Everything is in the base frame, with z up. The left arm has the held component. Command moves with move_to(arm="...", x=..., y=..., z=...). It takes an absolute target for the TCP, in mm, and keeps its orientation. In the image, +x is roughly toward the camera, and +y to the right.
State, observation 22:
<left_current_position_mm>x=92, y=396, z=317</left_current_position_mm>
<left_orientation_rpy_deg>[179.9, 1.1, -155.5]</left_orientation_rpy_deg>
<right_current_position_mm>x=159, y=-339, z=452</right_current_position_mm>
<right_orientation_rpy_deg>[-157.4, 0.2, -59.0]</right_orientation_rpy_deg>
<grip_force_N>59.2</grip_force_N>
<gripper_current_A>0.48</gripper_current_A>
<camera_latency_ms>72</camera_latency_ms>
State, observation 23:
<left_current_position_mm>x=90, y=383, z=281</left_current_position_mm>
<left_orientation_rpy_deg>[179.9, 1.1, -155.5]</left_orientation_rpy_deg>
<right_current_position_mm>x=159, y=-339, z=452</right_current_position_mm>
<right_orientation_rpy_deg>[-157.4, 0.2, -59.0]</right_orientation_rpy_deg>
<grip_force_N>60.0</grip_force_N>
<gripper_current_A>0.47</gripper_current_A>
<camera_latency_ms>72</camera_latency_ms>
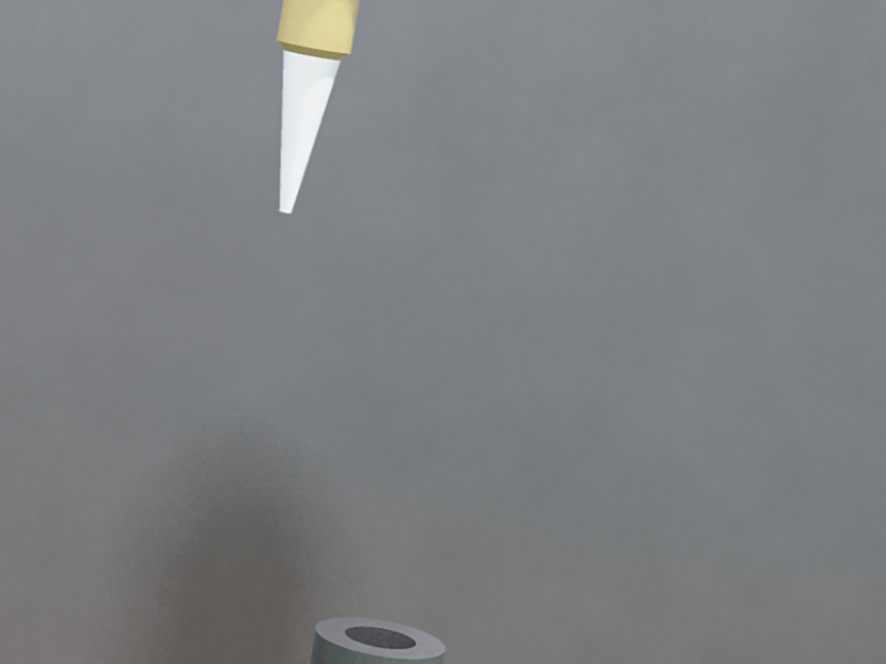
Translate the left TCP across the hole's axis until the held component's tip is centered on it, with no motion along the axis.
move_to(arm="left", x=128, y=397, z=281)

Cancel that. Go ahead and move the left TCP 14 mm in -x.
move_to(arm="left", x=76, y=383, z=281)
